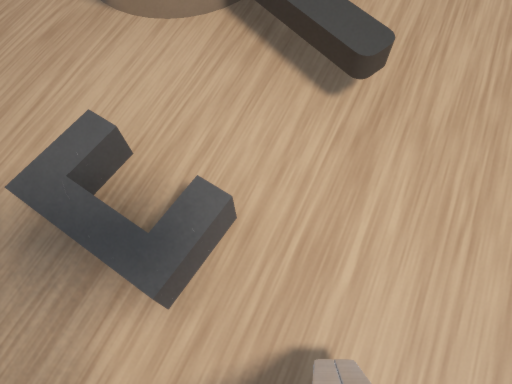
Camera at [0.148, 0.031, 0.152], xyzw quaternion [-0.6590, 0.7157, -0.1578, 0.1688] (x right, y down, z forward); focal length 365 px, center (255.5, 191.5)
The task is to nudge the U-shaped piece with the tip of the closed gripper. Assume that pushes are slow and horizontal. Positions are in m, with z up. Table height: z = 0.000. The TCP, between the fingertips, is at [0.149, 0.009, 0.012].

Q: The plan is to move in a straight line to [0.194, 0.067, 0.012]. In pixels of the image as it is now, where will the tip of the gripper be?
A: [170, 253]

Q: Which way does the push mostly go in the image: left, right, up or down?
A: left

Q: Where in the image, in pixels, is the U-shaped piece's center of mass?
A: [118, 212]

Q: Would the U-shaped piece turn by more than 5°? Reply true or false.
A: false

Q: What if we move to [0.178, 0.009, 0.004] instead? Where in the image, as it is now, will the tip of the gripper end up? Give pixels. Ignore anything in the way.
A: [317, 286]
